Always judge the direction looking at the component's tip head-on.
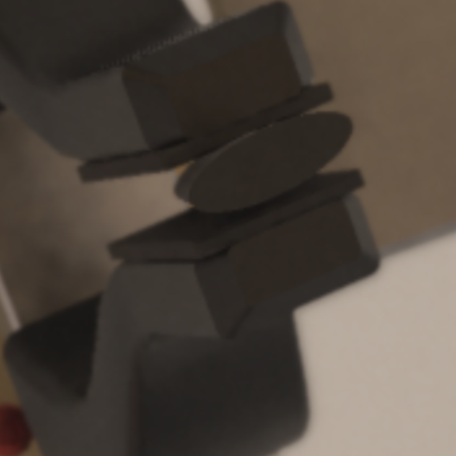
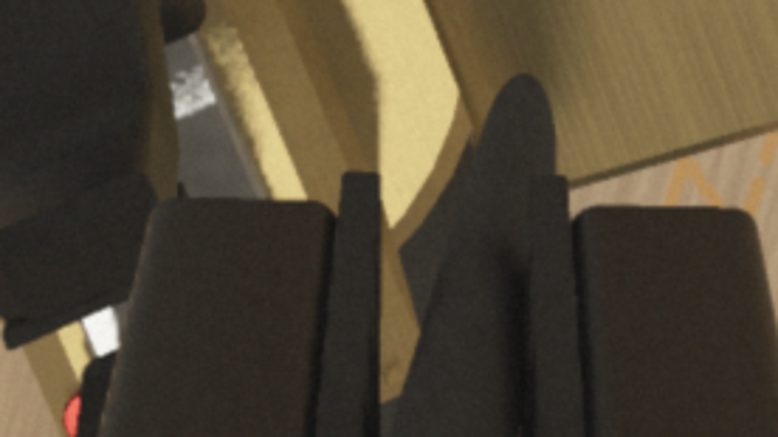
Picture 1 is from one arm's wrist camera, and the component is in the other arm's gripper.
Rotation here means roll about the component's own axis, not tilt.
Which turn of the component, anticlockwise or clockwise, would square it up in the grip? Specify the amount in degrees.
5° clockwise
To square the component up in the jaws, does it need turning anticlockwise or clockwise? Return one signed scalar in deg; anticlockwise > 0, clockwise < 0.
-5
